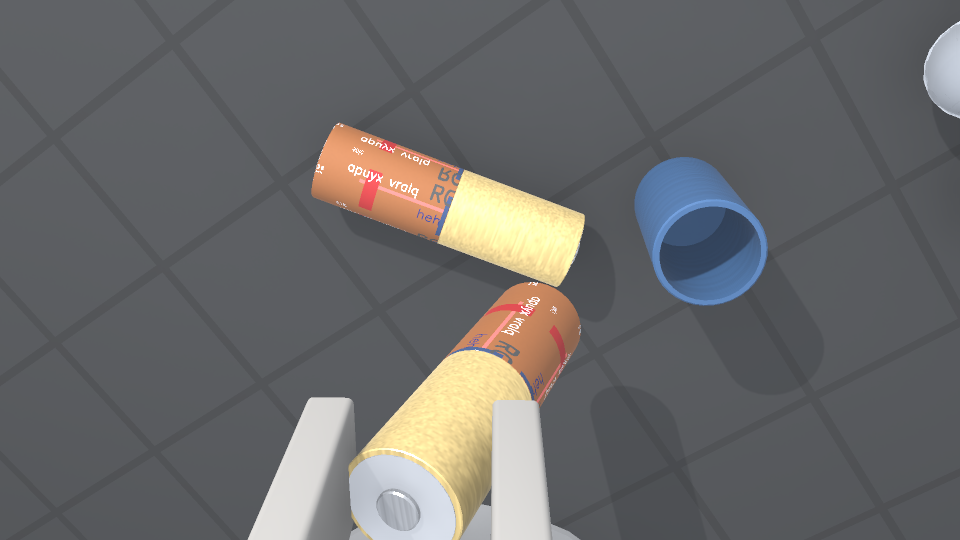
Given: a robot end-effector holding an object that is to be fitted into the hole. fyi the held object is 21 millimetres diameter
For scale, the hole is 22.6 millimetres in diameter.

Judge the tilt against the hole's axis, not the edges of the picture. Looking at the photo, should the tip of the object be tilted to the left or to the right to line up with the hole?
To the left.
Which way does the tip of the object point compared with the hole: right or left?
Right
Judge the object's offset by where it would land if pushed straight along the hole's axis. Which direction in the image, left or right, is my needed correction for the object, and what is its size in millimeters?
Right, 41.6 mm
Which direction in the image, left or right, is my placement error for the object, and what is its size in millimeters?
Left, 41.6 mm
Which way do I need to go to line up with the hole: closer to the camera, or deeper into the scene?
Closer to the camera.
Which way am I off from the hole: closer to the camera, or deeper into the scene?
Deeper into the scene.
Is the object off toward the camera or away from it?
away
